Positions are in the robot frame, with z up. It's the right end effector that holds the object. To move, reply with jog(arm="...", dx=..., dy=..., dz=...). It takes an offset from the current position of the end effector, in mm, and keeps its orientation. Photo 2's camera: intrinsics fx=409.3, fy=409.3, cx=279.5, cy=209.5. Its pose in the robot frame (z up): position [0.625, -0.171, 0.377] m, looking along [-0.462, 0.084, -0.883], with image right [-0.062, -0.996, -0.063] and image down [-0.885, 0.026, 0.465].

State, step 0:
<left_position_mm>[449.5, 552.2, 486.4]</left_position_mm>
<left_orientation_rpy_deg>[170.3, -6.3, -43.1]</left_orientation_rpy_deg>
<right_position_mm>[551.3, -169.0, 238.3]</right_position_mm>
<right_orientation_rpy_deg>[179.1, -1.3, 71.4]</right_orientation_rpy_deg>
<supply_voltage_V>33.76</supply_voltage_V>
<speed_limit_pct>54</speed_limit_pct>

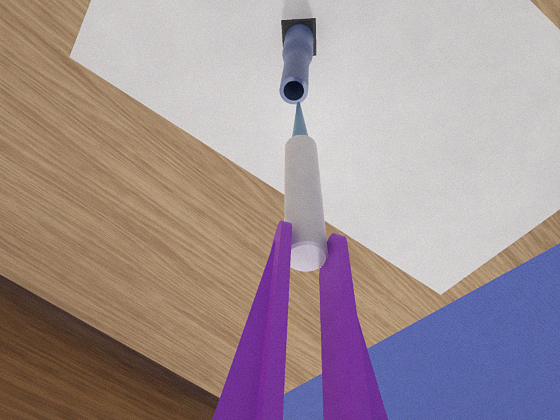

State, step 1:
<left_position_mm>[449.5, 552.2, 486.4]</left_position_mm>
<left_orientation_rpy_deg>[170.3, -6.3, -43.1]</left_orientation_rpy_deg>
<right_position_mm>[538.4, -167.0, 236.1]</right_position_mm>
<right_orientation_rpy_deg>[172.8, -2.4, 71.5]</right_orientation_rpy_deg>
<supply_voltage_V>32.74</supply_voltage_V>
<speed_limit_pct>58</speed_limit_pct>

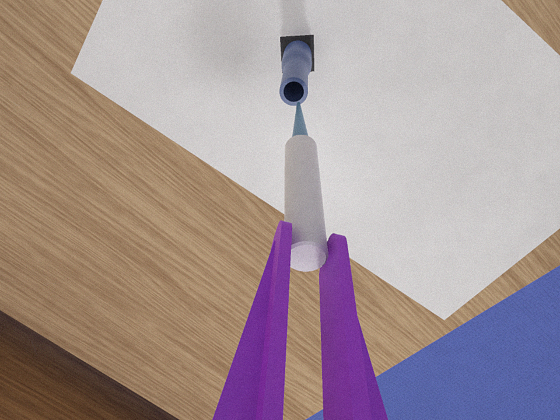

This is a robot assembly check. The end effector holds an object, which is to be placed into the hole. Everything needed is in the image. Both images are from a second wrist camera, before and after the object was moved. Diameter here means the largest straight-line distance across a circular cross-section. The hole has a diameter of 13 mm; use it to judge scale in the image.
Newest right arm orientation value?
[172.8, -2.4, 71.5]
